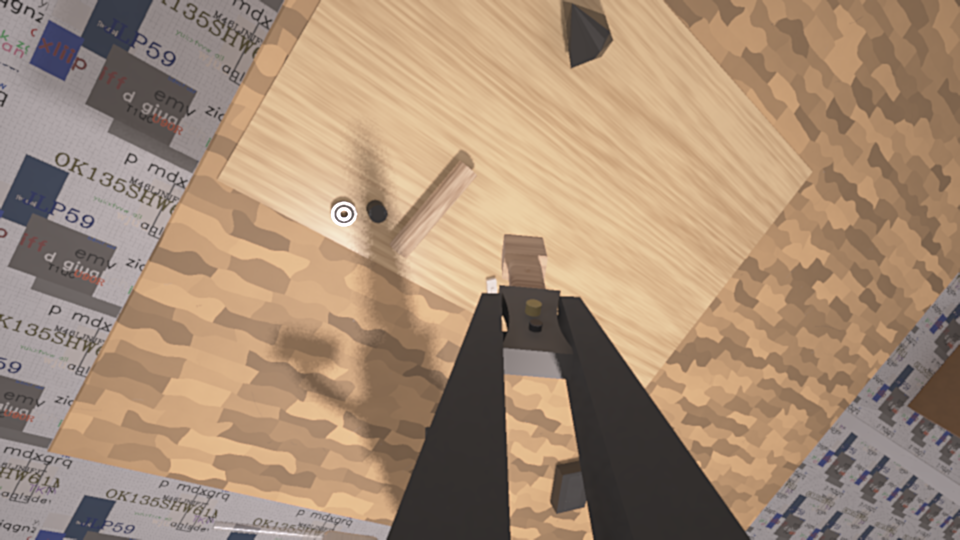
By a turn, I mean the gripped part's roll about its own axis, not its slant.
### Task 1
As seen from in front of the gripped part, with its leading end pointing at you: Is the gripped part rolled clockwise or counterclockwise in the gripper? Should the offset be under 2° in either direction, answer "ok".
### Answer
counterclockwise
